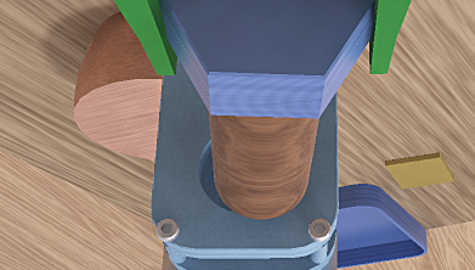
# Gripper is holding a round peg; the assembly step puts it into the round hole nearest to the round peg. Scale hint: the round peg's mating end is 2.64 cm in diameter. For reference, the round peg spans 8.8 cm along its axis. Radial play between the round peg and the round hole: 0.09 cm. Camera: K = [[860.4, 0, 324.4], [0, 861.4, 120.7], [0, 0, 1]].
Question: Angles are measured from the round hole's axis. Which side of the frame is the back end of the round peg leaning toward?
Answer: Right

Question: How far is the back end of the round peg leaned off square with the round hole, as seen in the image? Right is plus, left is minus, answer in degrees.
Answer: 3.6°

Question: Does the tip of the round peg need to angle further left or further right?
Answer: Further right

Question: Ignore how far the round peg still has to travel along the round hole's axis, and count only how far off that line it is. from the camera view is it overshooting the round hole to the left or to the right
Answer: to the right

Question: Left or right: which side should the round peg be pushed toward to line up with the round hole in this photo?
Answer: left

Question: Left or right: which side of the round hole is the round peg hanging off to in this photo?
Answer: right

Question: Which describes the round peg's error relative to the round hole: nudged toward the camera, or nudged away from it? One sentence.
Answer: It's nudged toward the camera.

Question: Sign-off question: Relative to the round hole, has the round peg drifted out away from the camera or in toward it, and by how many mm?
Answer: In toward the camera, 5 mm
